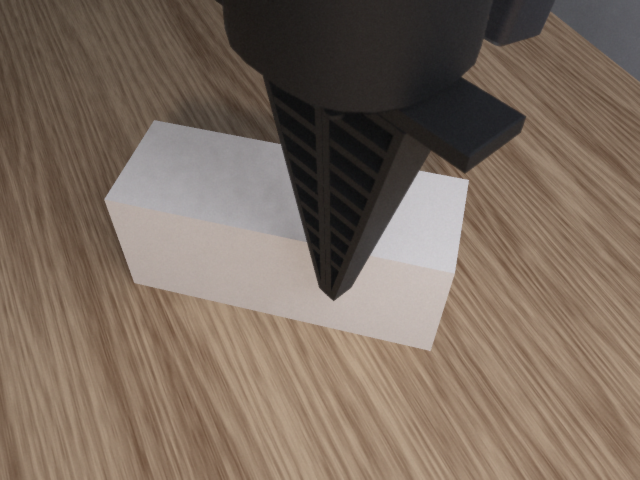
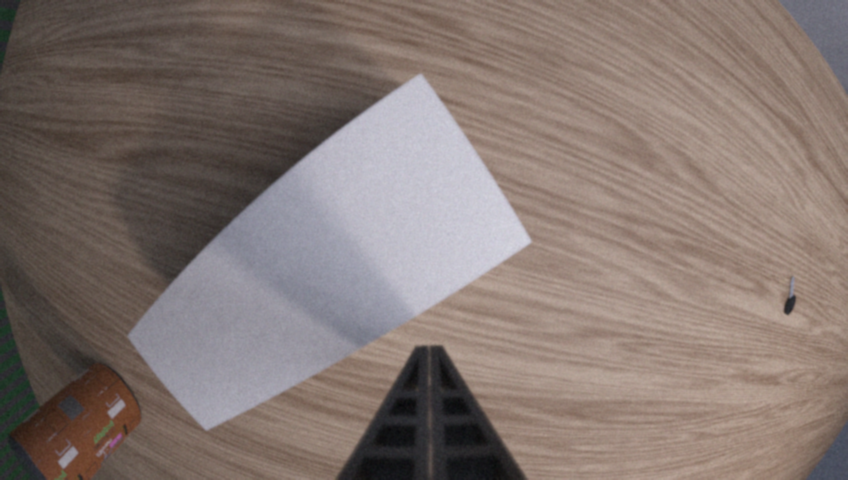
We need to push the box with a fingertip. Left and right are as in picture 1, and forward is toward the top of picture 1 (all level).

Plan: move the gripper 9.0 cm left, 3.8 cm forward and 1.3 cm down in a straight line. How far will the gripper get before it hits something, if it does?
About 5.5 cm
